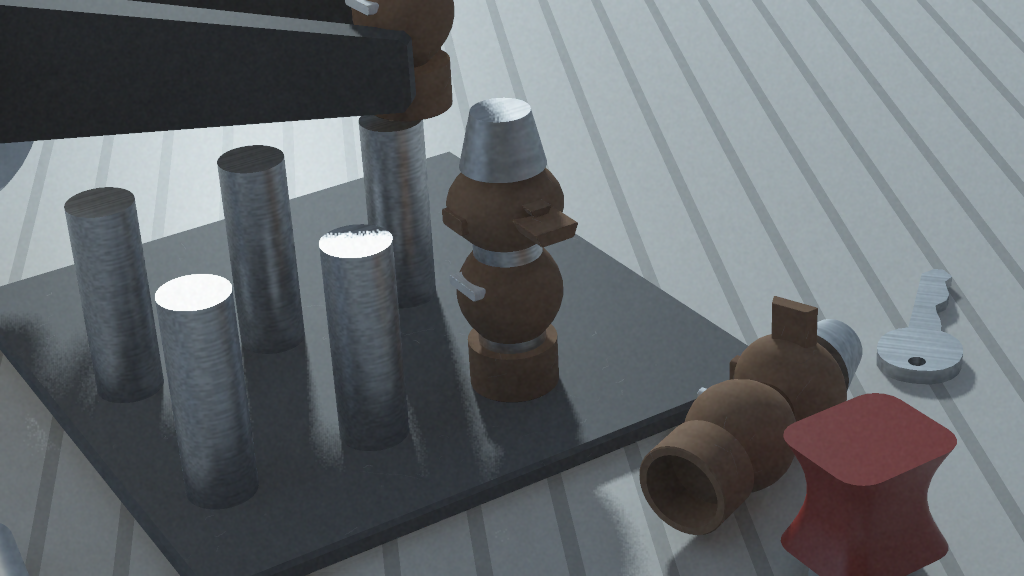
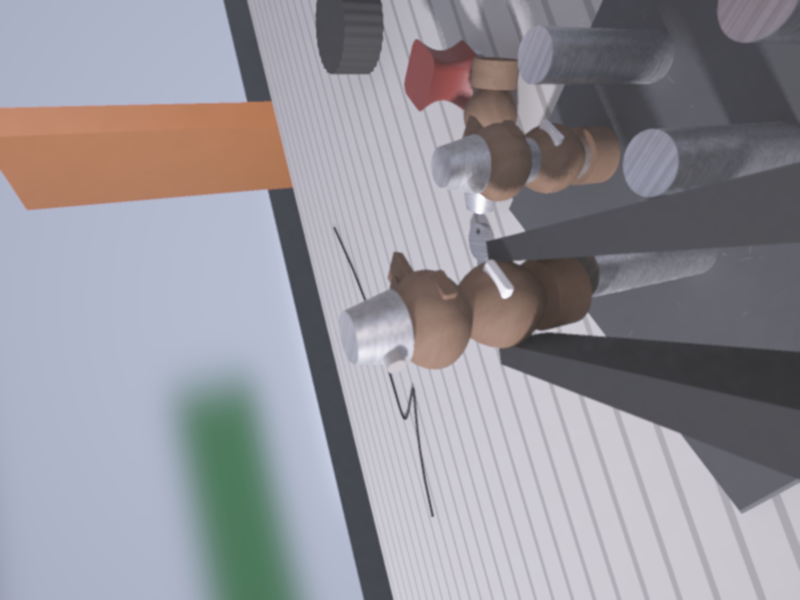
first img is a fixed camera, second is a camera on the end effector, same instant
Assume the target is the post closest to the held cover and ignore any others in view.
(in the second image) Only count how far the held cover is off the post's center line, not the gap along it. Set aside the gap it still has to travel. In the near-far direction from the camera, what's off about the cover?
It's too far from the camera.
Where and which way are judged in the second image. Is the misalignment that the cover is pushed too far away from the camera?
Yes
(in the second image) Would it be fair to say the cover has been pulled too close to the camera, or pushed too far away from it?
pushed
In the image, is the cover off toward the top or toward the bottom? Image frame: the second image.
Bottom
